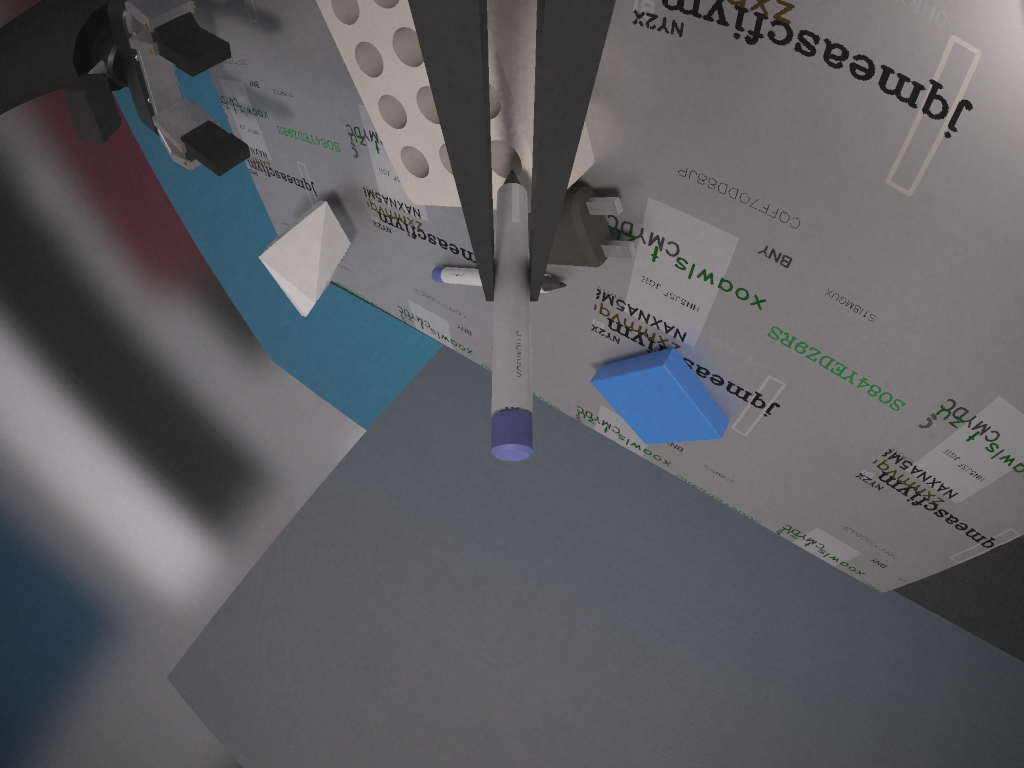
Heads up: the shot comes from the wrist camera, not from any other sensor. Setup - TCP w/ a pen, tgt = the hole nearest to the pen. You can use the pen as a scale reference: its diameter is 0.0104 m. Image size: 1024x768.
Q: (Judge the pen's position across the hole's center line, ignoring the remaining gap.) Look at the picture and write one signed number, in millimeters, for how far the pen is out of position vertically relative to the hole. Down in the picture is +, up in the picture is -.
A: +5.4 mm

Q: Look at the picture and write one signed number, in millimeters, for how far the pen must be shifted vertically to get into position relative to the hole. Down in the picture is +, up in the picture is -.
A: -5.4 mm

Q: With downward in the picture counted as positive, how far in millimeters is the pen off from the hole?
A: +5.4 mm

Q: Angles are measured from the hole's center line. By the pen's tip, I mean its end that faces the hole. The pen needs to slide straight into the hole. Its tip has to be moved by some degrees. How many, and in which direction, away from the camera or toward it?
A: 21 degrees, toward the camera.

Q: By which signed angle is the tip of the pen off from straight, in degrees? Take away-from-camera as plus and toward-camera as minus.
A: +21°

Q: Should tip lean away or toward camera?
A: toward

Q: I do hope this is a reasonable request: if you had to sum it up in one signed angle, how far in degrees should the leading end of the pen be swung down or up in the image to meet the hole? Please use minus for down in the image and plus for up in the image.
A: -28°

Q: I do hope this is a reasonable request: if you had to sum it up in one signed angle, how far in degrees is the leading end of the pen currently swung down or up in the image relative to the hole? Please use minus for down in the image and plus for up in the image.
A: +28°

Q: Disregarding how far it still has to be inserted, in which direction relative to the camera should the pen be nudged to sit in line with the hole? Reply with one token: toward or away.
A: away

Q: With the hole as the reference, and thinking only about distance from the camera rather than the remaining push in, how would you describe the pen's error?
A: Closer to the camera than the target

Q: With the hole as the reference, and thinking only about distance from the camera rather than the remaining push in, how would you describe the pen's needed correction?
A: Further from the camera
